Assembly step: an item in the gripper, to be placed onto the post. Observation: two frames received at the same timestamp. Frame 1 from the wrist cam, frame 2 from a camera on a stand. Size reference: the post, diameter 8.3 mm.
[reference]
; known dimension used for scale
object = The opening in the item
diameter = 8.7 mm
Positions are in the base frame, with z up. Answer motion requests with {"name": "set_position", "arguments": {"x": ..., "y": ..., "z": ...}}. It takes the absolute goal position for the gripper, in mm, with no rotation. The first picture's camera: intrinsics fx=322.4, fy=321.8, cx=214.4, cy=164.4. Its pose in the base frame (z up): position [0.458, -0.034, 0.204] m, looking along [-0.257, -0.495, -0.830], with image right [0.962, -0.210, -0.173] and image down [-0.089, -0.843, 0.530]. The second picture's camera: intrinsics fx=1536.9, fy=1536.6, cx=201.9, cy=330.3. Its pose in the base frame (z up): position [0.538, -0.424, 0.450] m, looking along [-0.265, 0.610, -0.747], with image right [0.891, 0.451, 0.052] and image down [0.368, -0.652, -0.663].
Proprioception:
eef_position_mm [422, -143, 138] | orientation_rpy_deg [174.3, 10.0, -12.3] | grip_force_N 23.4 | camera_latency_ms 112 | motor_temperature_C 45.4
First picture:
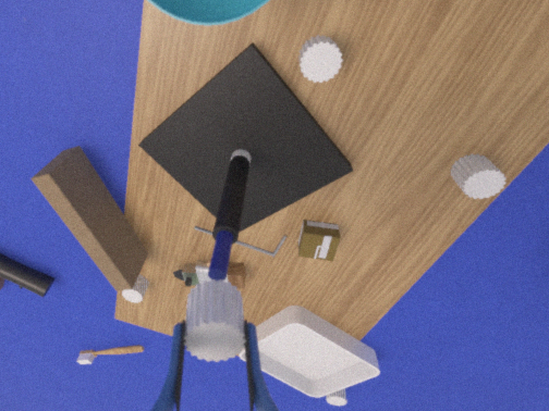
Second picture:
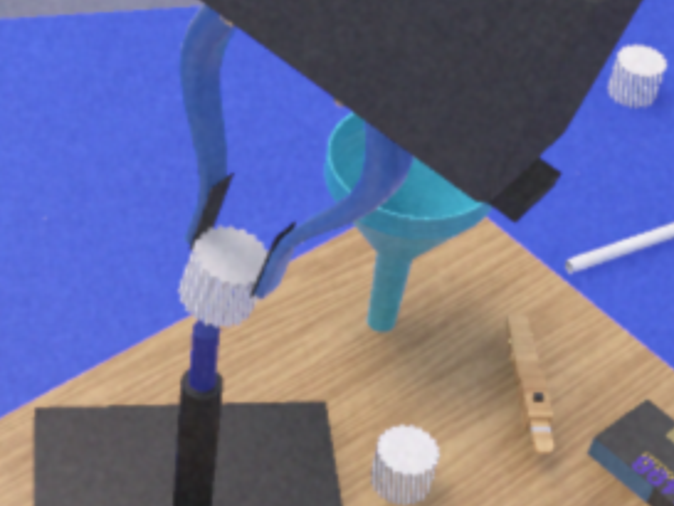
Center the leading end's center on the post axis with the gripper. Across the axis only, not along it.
{"name": "set_position", "arguments": {"x": 420, "y": -144, "z": 138}}
